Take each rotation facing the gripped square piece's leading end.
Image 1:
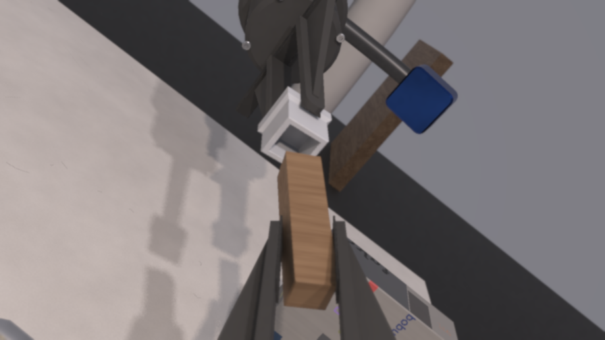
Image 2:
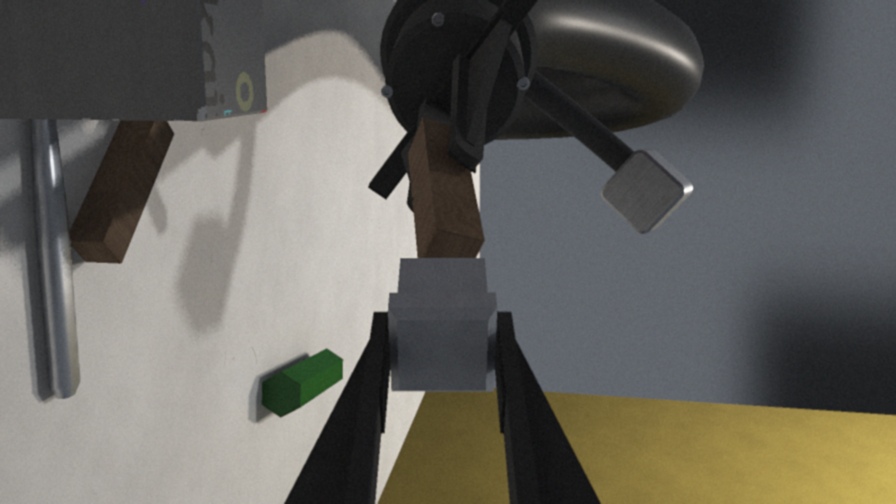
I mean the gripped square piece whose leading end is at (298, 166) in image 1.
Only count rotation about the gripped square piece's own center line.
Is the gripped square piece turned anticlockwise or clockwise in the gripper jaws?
anticlockwise

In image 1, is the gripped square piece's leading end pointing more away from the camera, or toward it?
away

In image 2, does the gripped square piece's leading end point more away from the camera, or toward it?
toward

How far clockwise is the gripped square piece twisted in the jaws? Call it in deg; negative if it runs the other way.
-15.7
